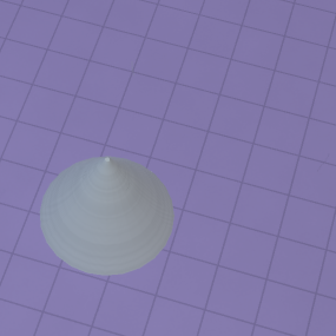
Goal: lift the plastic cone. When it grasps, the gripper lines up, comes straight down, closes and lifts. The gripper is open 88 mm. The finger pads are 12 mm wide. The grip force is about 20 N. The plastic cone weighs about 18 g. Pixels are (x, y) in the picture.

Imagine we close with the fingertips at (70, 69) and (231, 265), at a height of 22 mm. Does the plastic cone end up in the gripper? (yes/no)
no
